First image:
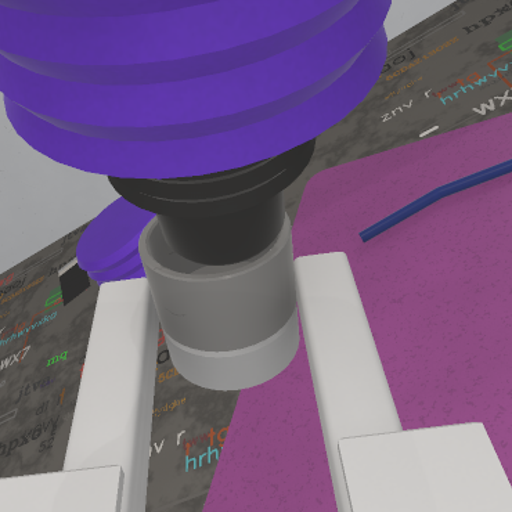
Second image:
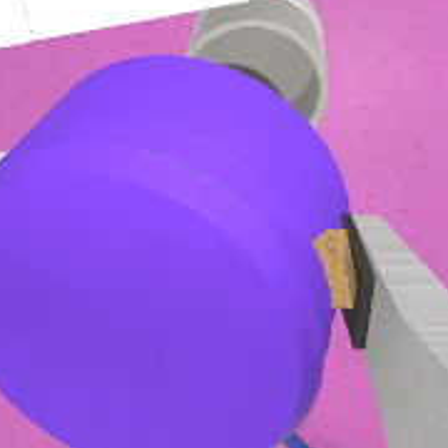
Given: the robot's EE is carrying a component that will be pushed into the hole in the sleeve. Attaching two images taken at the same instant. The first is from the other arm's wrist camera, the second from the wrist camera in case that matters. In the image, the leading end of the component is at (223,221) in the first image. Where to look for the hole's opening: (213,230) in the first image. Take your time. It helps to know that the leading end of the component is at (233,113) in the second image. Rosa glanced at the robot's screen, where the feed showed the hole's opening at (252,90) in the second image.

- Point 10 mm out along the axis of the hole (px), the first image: (205,188)
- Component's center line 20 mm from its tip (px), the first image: (207,135)
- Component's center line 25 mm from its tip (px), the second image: (200,175)
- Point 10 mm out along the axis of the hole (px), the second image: (250,110)
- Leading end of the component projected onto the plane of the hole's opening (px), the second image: (235,104)
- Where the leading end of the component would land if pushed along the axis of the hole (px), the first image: (226,241)

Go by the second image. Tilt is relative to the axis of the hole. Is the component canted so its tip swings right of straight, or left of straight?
Right

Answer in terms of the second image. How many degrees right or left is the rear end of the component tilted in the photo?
10.4° left.

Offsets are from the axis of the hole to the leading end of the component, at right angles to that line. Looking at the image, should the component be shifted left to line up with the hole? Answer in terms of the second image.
No

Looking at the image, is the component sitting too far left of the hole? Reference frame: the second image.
Yes

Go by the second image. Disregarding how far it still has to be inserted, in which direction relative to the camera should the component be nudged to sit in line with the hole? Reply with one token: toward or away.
toward

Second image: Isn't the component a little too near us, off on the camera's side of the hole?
No

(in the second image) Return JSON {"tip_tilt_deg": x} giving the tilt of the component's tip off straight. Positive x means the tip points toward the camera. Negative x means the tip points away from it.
{"tip_tilt_deg": 3.2}

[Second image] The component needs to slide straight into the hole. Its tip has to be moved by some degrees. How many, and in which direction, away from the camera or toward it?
3.2 degrees, away from the camera.

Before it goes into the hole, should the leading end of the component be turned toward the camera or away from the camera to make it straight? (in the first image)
toward

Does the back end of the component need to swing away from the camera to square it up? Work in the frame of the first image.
Yes
